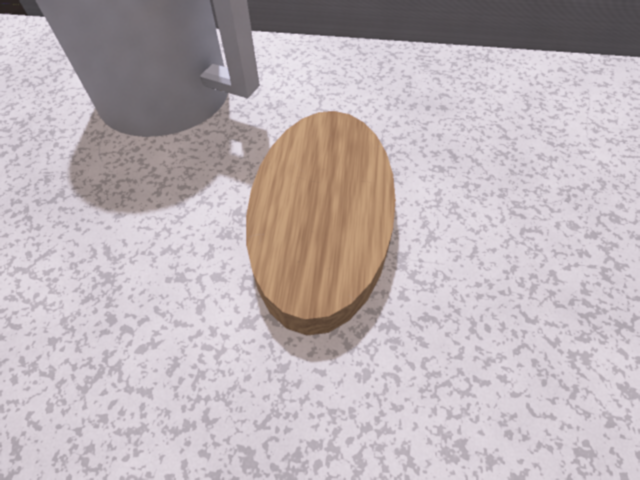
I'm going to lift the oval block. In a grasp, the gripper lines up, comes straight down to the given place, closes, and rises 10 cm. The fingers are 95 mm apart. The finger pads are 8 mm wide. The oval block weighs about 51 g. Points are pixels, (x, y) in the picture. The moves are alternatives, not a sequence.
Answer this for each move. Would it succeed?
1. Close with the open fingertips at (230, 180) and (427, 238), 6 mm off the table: Yes.
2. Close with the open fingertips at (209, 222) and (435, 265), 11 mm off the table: Yes.
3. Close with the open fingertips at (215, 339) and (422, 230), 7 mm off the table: No.
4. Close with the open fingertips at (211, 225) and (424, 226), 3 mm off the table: Yes.
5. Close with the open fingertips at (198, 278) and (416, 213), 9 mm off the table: Yes.
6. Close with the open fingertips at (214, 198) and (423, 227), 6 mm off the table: Yes.
